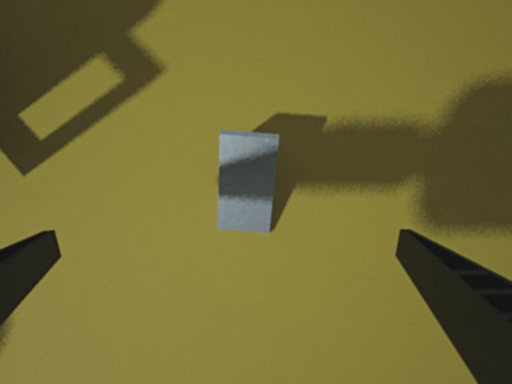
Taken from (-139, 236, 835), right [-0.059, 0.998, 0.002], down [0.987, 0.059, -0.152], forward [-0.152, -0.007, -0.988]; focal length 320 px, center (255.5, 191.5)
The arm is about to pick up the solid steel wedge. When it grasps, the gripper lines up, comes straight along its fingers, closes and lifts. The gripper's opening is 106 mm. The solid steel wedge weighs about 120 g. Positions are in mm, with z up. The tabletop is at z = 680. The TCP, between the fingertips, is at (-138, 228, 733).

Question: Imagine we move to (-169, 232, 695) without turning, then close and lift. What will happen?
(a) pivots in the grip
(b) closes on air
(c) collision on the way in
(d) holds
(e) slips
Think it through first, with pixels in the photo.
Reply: Open fingertips: (131, 173) and (369, 172)
Their height above the table: 15 mm
Way in: clear.
The fingers overlap it by 5 mm from their tips.
Width at the pads: 24 mm
Once gripped, the pads press on it head-on.
Weight: about 120 g
Center of mass: (247, 175)
The pads can hold that.
Answer: d

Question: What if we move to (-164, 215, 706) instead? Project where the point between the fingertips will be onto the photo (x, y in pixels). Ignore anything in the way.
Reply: (206, 177)

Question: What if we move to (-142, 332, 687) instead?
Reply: (466, 248)

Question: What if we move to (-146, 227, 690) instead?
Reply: (237, 225)

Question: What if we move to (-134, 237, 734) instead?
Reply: (257, 258)

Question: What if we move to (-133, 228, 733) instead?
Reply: (226, 260)

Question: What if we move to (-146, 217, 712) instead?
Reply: (205, 221)

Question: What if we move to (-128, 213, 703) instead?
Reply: (196, 267)
